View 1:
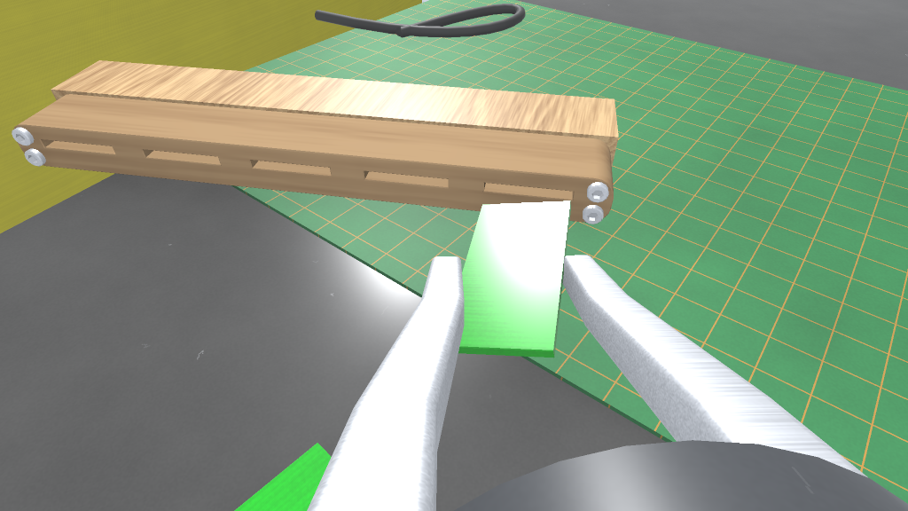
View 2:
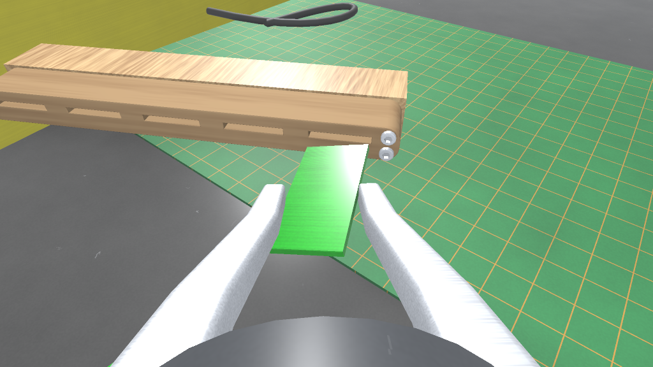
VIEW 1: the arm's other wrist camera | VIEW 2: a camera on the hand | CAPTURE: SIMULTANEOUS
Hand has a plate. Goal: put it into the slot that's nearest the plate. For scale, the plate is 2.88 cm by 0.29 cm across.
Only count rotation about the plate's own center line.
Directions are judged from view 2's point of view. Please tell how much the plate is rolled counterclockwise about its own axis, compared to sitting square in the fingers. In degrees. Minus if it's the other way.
13
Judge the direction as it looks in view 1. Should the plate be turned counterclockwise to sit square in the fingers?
no
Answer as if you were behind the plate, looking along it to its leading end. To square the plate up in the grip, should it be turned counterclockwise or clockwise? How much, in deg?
13° clockwise
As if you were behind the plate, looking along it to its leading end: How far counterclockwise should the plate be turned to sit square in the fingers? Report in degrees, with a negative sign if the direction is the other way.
-13
